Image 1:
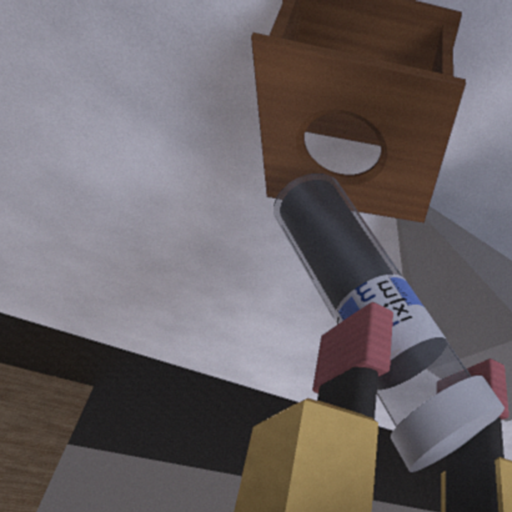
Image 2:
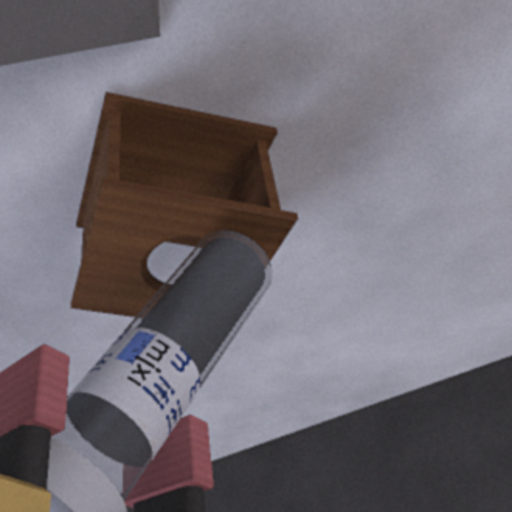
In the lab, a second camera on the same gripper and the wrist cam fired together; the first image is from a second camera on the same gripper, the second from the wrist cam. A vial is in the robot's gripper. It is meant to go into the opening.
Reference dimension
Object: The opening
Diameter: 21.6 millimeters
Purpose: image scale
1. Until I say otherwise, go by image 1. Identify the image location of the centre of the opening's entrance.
(342, 150)
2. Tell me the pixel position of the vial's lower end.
(307, 200)
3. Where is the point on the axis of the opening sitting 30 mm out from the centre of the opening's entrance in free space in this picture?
(327, 228)
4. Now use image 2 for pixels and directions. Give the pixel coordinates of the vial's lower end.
(234, 263)
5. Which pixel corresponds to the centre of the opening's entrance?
(185, 267)
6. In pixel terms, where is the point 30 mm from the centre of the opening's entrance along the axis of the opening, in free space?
(192, 357)
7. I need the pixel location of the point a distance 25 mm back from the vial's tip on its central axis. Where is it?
(188, 324)
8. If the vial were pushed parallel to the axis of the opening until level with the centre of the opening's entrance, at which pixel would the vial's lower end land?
(231, 239)
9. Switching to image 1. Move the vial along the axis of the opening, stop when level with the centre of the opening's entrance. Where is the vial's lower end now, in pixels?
(311, 180)
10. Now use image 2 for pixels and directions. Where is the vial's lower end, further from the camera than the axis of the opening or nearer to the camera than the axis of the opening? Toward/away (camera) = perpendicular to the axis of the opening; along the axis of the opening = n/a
nearer
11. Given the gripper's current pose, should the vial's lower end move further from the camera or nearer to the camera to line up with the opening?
further
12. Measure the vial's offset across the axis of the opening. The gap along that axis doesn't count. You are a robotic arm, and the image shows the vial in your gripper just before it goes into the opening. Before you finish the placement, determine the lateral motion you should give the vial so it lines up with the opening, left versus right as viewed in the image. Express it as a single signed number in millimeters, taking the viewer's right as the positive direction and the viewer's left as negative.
-13.1 mm
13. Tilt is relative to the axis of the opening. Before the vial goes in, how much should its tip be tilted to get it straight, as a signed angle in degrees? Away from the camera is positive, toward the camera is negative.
-14°
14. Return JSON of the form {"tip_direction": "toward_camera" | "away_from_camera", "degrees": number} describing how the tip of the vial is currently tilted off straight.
{"tip_direction": "away_from_camera", "degrees": 14}
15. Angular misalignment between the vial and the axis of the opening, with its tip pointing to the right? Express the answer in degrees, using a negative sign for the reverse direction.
30
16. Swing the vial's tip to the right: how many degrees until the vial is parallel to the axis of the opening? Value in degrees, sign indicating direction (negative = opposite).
-30
